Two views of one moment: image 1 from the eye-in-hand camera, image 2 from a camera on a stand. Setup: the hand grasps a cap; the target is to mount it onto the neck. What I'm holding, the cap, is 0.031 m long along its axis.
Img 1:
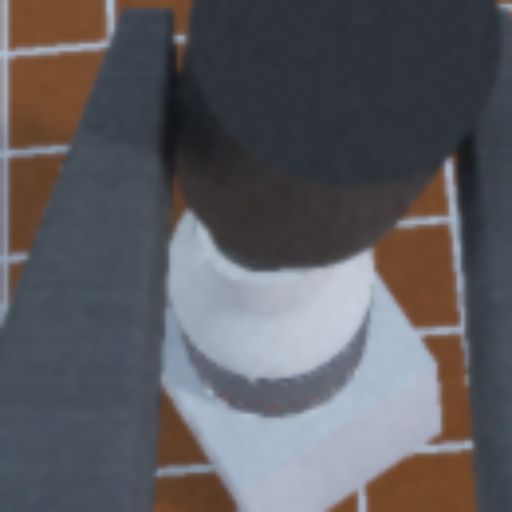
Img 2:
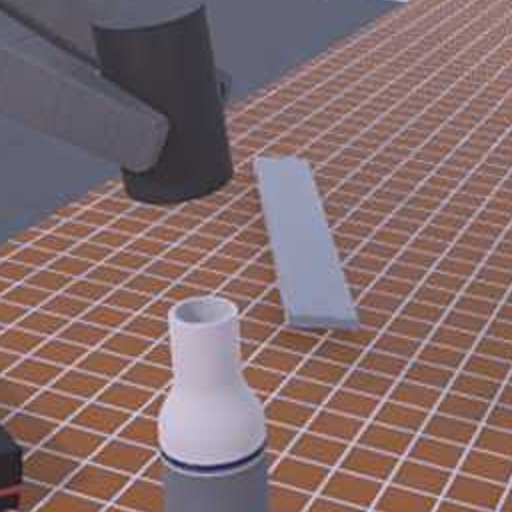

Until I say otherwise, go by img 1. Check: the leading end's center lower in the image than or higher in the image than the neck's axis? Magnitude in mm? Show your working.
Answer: Leading end at (297, 142), neck at (265, 213)
Gap along the axis ≈ 25.5 mm
Pushed straight on, it lands at (300, 223)
Its miss has a component of 10.1 px down in the image
Scale that way ≈ 11.66 px/mm
Offset = 10.1 / 11.66 = 0.9 mm
Answer: Lower, 0.9 mm
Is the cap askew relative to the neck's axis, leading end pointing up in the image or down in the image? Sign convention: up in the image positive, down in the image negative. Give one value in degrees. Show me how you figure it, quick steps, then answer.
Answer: Leading end at (297, 142)
30 mm back along its center line: (345, 34)
If it were straight, that would be at (294, 7)
The difference has a component of 26.0 px down in the image
At about 15.9 px/mm, that's 26.0 / 15.9 = 1.6 mm
Its back end leans asin(1.6 / 30) = 3° that way, so its leading end points up in the image
Answer: 3
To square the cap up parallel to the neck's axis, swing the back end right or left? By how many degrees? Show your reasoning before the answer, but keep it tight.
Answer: Leading end at (297, 142)
30 mm back along its center line: (345, 34)
If it were straight, that would be at (294, 7)
The difference has a component of 51.3 px right
At about 16.77 px/mm, that's 51.3 / 16.77 = 3.1 mm
Its back end leans asin(3.1 / 30) = 6° that way, so its leading end points left
Answer: Left, 6 deg
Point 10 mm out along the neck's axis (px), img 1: (262, 183)
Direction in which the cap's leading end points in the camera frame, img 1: [-0.10, 0.31, 0.94]
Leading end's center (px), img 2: (179, 181)
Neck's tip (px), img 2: (203, 310)
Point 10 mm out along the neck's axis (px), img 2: (199, 258)
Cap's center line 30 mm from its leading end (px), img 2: (147, 11)
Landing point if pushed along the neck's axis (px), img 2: (190, 316)
